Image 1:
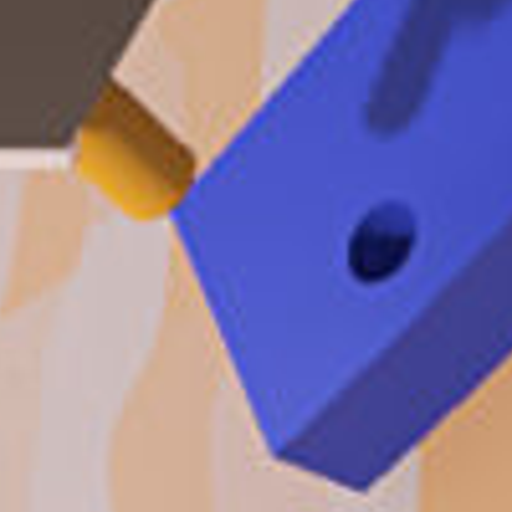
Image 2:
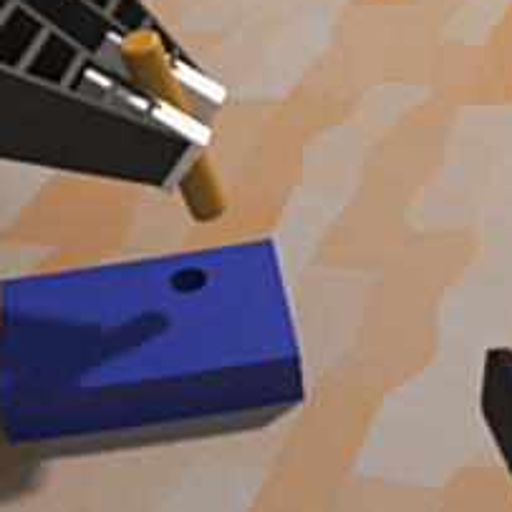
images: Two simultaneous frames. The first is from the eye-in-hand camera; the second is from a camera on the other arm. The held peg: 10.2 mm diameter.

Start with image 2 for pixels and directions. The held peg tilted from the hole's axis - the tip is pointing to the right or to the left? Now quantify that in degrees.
11 degrees right
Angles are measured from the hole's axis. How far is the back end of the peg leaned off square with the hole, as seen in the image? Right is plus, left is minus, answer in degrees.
-11°
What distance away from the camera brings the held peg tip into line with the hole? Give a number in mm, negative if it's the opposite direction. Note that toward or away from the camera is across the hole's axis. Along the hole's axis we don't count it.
3.9
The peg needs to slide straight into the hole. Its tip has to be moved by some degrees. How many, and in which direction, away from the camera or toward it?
4 degrees, toward the camera.
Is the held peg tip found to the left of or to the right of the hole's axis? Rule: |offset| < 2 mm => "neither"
right
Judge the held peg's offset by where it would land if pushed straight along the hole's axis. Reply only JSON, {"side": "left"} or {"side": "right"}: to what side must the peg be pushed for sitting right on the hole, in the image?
{"side": "left"}
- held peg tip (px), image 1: [166, 189]
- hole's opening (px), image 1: [381, 241]
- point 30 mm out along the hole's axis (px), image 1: [201, 135]
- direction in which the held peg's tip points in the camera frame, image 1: [0.68, 0.61, 0.41]
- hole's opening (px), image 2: [188, 280]
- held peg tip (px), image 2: [209, 210]
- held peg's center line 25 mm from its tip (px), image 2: [180, 141]
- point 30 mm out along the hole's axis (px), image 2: [173, 195]
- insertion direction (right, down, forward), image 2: [0.13, 0.87, 0.48]
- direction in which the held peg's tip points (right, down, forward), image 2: [0.31, 0.79, 0.53]
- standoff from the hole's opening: 26.0 mm
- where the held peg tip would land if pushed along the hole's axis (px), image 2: [221, 283]
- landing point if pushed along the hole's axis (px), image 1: [320, 273]
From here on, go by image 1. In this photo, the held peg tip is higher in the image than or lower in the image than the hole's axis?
lower
